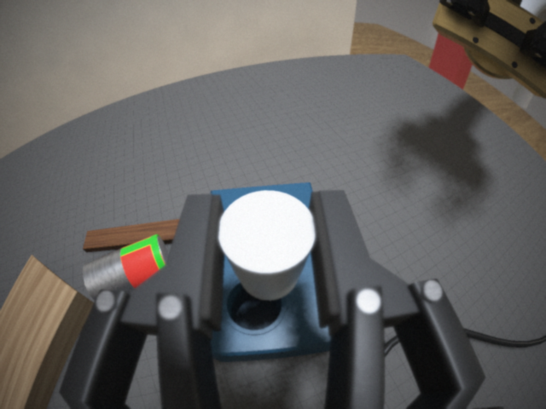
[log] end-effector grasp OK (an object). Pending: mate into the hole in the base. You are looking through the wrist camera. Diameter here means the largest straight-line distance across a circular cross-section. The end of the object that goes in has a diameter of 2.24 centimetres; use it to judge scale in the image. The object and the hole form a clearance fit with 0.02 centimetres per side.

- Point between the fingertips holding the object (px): (266, 208)
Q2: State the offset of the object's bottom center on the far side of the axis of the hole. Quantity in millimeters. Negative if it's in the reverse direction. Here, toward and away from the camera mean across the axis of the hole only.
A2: +3.0
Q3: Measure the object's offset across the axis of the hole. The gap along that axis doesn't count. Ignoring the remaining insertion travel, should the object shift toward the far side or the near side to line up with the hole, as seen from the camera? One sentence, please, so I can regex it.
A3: It should shift toward the near side.
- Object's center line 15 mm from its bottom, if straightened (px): (268, 251)
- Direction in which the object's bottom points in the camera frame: [0.01, 0.60, 0.80]
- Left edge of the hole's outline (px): (226, 306)
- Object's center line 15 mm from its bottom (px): (267, 252)
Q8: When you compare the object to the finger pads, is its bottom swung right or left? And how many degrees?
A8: 0 deg
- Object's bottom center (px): (268, 272)
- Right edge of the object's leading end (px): (297, 268)
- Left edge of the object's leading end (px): (240, 275)
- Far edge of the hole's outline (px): (251, 278)
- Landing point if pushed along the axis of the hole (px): (269, 294)
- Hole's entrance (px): (254, 303)
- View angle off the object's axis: 23 deg
